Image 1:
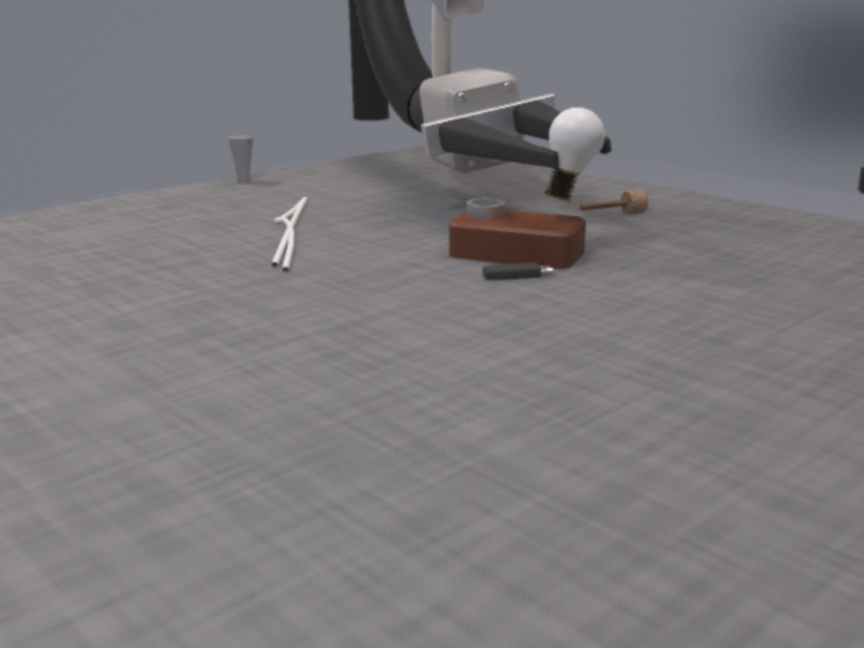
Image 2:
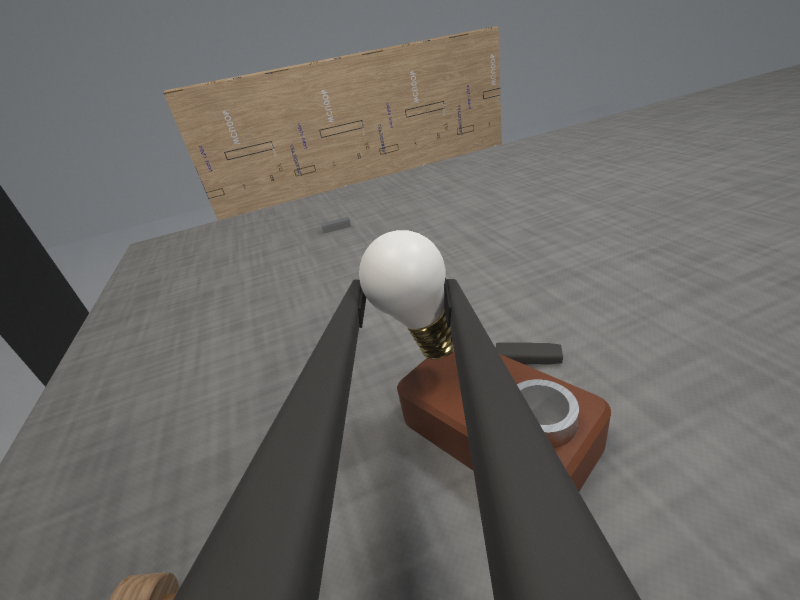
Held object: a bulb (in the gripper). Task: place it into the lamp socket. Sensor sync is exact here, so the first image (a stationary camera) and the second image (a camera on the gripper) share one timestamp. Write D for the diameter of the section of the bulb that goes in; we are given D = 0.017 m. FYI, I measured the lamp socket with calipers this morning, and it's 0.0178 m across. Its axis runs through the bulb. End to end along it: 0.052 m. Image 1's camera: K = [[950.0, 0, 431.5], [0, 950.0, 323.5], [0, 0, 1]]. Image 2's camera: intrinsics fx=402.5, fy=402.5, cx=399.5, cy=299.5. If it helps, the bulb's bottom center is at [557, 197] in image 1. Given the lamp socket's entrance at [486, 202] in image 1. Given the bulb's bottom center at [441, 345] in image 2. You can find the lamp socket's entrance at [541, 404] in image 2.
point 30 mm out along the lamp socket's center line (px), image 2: [543, 334]
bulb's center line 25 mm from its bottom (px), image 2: [415, 297]
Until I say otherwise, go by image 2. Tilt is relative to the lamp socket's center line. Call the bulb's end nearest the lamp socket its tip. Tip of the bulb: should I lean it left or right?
Left.
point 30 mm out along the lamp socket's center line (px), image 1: [486, 151]
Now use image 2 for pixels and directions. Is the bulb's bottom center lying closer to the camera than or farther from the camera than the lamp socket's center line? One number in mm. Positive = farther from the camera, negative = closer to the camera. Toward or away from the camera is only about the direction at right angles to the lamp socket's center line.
25.8
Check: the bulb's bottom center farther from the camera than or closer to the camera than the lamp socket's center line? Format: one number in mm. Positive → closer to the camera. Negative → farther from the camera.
-25.8
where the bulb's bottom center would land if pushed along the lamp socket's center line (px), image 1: [557, 208]
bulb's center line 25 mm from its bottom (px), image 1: [570, 155]
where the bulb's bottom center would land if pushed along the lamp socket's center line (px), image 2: [443, 357]
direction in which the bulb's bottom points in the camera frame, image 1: [-0.27, 0.93, 0.25]
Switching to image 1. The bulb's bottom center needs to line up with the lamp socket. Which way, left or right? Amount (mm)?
41.2 mm left
